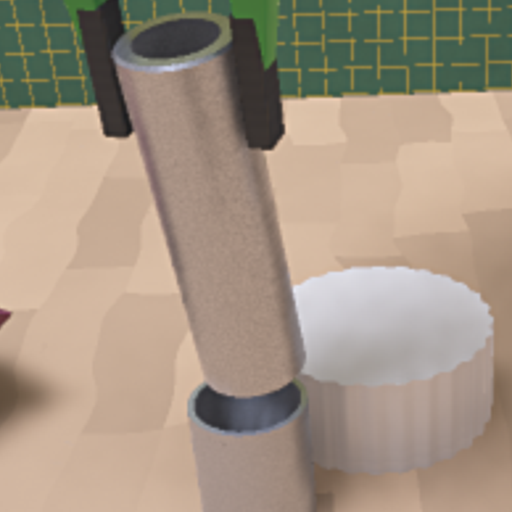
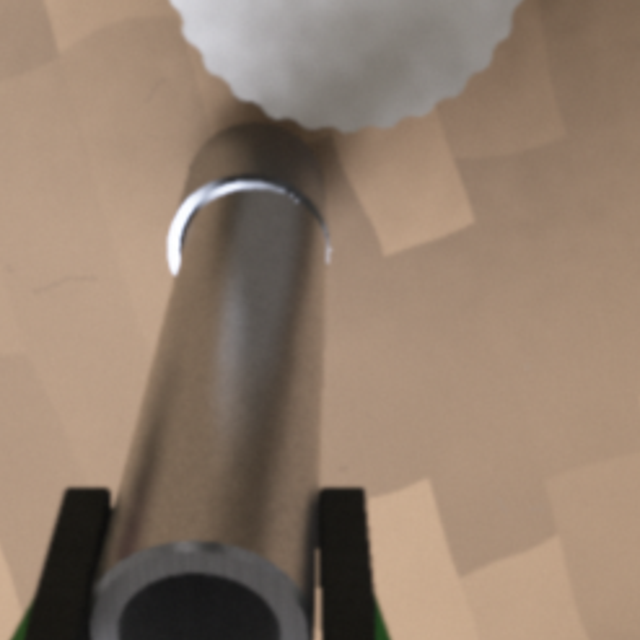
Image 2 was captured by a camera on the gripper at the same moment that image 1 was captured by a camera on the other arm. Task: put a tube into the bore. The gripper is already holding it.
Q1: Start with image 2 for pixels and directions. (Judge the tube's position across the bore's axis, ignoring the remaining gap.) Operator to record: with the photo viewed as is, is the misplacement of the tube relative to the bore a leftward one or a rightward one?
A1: Rightward

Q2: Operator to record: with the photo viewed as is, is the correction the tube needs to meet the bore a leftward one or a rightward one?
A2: Leftward

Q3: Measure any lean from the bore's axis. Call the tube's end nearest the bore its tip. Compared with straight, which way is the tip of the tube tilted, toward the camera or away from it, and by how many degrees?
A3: Toward the camera, 9°

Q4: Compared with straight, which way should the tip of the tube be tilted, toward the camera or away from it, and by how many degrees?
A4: Away from the camera, 9°

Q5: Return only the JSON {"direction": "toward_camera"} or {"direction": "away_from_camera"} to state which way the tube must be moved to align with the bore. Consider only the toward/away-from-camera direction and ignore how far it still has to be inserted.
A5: {"direction": "away_from_camera"}

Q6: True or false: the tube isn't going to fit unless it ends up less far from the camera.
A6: False

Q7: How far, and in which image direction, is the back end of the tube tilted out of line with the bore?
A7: 2° to the left

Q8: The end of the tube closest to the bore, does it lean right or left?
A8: It leans right.
